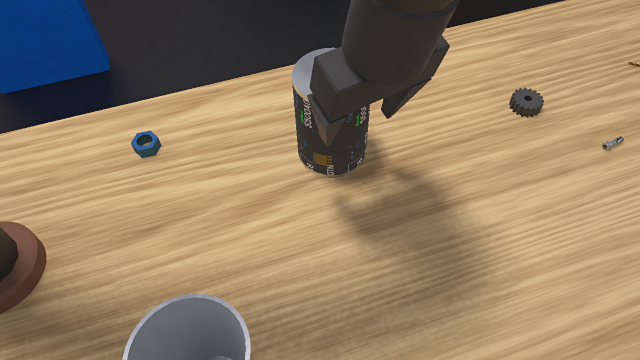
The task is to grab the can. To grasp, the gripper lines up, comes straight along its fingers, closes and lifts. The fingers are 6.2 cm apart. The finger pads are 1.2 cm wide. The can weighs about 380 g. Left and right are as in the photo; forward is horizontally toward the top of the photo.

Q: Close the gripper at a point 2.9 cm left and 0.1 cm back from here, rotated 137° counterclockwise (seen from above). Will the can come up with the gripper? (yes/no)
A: no

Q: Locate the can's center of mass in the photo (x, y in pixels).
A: [332, 115]
